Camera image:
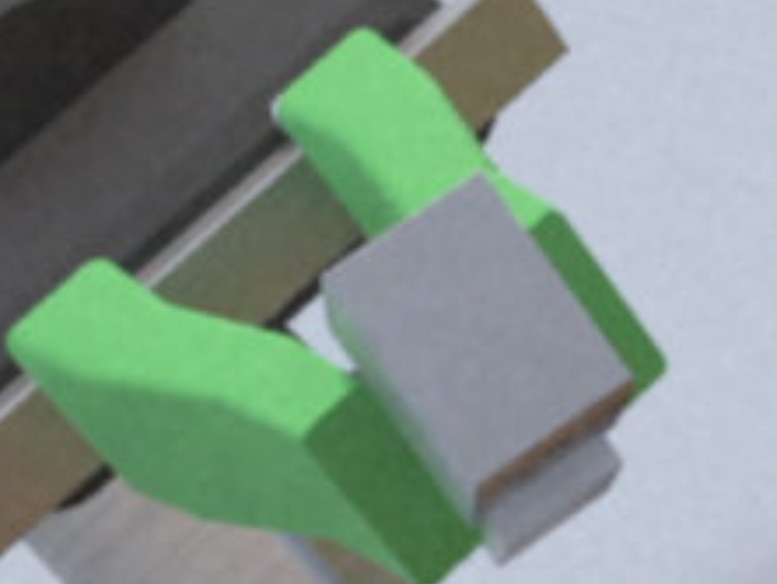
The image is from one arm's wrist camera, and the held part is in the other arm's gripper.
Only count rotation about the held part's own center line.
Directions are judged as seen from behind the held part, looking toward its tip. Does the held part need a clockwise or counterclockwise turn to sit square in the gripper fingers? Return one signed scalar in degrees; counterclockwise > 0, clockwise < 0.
-8

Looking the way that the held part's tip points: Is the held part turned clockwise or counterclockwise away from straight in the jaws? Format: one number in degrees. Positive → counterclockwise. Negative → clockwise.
8

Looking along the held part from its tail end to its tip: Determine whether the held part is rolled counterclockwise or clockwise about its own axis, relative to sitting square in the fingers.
Counterclockwise

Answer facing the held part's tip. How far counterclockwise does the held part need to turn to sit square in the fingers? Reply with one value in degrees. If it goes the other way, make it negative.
8
